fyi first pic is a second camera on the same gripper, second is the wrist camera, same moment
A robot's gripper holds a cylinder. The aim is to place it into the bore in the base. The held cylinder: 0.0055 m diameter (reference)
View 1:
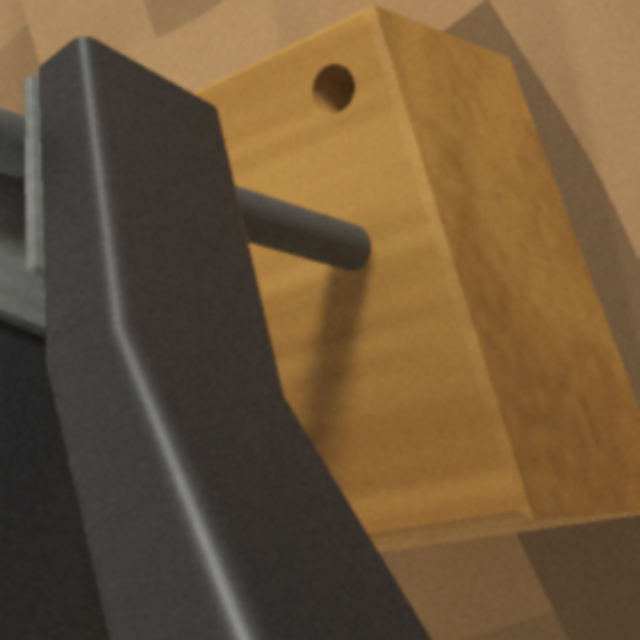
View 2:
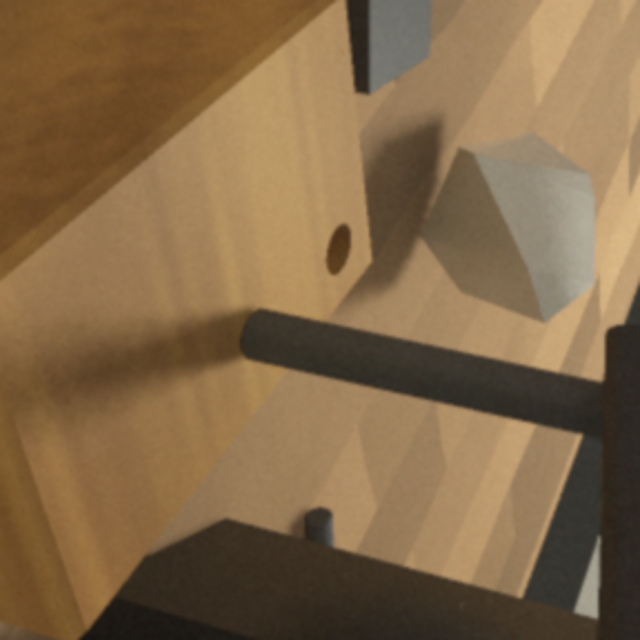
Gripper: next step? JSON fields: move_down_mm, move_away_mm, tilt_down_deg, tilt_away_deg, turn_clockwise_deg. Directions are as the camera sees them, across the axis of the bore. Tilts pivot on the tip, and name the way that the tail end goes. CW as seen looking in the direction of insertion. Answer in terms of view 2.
{"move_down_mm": -11.0, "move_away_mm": 16.2, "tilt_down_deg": 0, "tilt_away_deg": -4, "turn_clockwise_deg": 0}

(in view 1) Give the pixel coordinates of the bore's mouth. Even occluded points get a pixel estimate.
(333, 88)

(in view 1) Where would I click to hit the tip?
(352, 247)

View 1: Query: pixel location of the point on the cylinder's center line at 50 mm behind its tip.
(58, 157)

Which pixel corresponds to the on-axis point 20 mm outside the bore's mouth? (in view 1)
(232, 57)

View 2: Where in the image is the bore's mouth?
(339, 249)

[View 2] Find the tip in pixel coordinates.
(251, 333)

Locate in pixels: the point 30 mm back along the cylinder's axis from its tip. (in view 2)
(528, 394)

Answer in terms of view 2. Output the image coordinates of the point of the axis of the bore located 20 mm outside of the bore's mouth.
(496, 282)

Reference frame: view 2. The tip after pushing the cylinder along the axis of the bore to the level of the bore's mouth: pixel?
(248, 332)

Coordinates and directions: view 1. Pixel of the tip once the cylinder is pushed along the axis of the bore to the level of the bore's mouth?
(354, 248)

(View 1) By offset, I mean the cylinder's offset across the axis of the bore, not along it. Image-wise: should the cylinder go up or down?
Up

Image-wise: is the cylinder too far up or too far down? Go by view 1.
Too far down
